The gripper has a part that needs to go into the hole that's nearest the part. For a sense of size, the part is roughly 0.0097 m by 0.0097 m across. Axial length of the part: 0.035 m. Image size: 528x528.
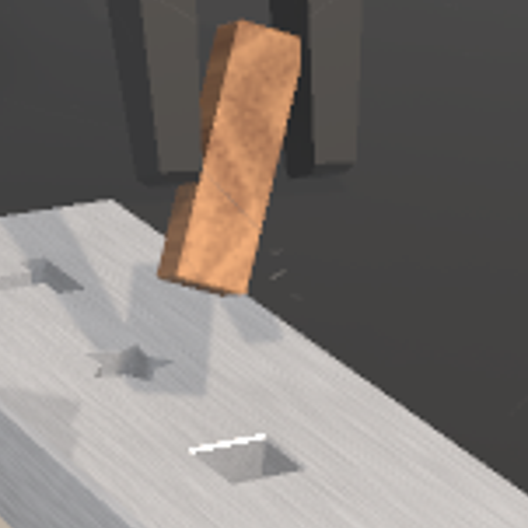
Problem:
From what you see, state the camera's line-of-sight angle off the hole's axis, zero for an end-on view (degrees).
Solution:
65°

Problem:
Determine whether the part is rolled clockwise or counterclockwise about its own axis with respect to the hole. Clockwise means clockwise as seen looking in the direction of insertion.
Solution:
Clockwise

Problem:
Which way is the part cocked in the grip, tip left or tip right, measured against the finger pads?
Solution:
Left

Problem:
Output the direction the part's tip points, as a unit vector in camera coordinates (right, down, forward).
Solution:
[-0.24, 0.95, -0.19]

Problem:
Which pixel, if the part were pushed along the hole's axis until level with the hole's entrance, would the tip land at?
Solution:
[193, 440]

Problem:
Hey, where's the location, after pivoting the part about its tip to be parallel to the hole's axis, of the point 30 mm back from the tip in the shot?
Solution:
[208, 71]

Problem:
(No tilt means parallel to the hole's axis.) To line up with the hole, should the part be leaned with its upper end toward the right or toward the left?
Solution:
Its upper end should be leaned toward the left.

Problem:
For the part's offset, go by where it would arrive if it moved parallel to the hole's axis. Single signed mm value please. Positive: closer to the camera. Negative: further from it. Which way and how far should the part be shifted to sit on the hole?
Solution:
5

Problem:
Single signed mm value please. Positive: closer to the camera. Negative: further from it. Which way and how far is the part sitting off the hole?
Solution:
-5

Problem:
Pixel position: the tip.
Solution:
[199, 287]

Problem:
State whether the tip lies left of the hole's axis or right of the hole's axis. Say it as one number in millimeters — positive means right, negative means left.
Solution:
-7

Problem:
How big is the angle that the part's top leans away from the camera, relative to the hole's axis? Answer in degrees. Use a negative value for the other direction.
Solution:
27

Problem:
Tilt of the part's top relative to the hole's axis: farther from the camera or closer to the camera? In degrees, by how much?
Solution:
Farther, 27°

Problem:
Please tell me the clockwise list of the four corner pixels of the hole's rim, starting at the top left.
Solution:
[191, 449], [264, 435], [305, 468], [232, 482]

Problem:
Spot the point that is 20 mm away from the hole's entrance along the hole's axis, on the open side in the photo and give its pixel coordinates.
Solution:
[254, 318]

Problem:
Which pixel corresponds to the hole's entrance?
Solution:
[248, 458]

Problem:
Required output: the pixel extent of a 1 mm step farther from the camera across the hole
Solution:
3.2

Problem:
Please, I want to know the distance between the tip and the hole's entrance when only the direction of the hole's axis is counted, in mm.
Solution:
22 mm
